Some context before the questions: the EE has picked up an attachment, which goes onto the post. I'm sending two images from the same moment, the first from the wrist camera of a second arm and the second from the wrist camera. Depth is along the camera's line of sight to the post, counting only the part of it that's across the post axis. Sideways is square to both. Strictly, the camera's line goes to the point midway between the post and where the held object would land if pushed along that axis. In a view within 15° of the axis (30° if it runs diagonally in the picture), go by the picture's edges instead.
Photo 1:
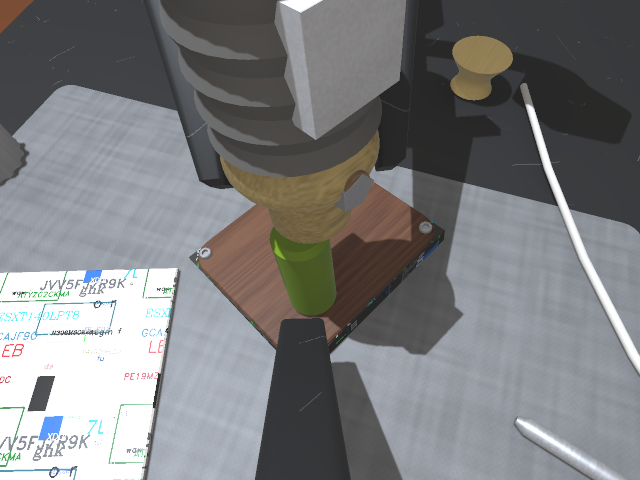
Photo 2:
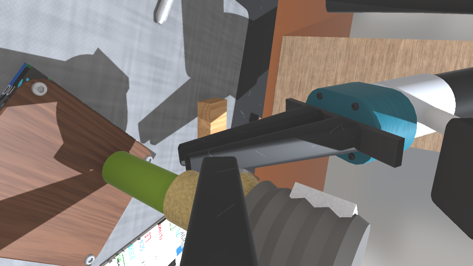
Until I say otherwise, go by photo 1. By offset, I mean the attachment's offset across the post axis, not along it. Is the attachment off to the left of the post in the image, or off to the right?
It's off to the right.
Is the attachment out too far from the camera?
Yes
